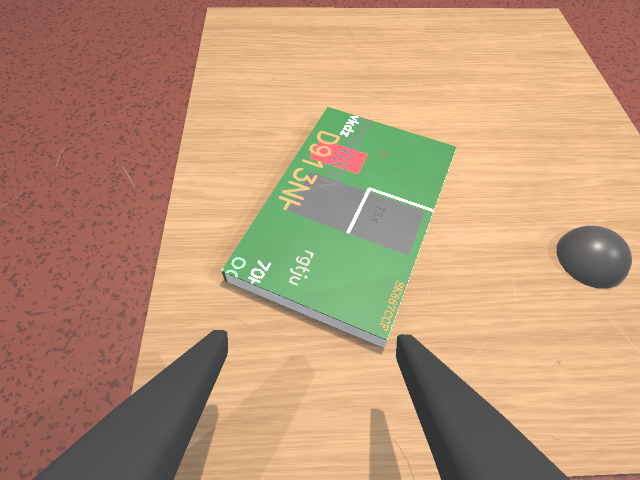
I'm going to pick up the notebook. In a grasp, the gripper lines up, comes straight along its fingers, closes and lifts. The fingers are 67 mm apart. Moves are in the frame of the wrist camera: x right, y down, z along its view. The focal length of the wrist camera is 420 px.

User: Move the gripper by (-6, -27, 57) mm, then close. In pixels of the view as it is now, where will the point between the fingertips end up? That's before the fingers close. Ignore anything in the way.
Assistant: (303, 266)

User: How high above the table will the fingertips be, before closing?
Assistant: 16 mm

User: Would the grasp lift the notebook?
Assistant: No
